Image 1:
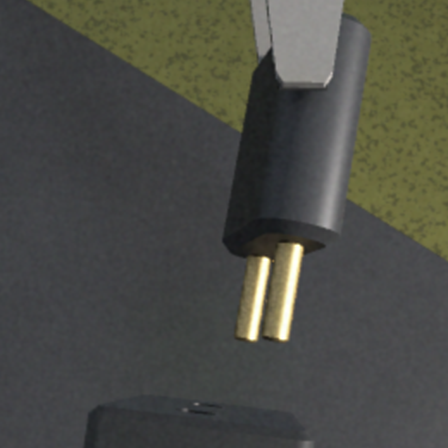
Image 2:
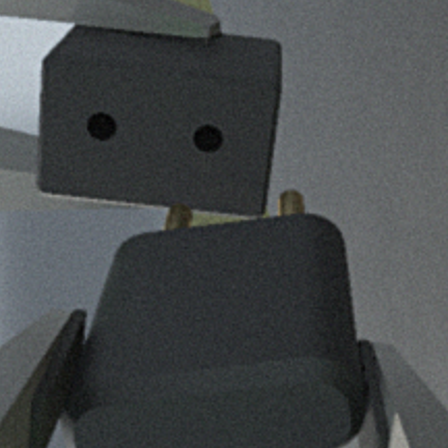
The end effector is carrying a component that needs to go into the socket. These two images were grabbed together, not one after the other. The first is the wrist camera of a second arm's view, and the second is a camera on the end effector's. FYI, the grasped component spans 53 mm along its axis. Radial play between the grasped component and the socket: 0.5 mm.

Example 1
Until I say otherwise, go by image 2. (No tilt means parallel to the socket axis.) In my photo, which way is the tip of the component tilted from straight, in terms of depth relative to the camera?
Toward the camera

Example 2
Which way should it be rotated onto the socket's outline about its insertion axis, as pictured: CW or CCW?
CW

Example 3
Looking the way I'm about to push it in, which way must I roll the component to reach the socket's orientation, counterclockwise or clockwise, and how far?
Clockwise, 15°.

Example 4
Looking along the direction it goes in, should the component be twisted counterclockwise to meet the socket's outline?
No.

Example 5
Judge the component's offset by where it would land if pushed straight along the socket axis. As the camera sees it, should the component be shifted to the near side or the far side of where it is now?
the near side

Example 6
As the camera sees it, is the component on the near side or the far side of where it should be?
the far side

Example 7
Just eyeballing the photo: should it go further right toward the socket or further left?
It should go further left.

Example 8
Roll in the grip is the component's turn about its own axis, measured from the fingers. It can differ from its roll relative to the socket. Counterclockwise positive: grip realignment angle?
-15°

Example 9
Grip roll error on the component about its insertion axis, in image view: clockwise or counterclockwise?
counterclockwise
